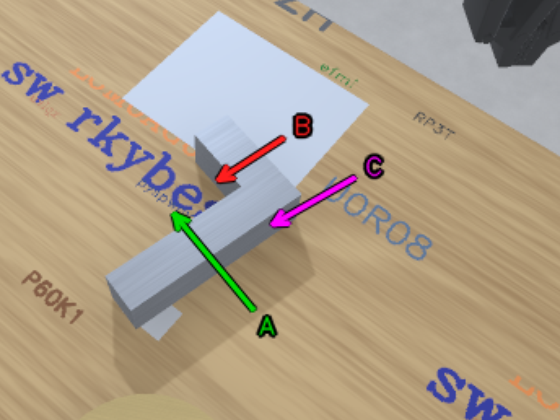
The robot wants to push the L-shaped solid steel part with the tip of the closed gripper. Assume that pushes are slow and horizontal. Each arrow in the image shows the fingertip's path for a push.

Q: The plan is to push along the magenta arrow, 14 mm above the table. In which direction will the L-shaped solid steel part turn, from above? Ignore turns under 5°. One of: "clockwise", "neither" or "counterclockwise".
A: clockwise
